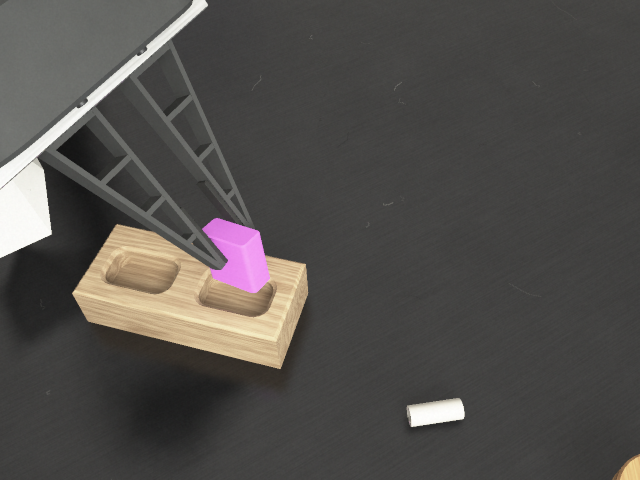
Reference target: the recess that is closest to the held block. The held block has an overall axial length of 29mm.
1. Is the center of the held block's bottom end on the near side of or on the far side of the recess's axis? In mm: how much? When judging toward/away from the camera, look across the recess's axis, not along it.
1.2 mm to the near side
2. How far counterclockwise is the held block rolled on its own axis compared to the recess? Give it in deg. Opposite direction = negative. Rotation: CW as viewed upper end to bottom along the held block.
-16
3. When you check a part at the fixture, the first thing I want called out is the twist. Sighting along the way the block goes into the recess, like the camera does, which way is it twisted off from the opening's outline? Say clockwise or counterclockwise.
clockwise
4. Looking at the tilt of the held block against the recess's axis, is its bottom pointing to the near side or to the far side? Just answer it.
Near side
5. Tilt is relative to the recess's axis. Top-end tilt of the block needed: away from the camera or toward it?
The top end needs tilting 14° toward the camera.
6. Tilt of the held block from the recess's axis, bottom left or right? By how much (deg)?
2° right
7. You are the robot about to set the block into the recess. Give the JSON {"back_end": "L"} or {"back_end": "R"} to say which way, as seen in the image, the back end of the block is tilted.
{"back_end": "L"}
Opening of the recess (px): [235, 290]
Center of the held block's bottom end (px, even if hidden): [241, 278]
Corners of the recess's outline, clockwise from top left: [210, 266], [276, 281], [262, 316], [193, 300]
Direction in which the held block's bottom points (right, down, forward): [0.13, 0.78, 0.61]
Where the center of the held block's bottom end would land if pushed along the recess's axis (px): [243, 290]
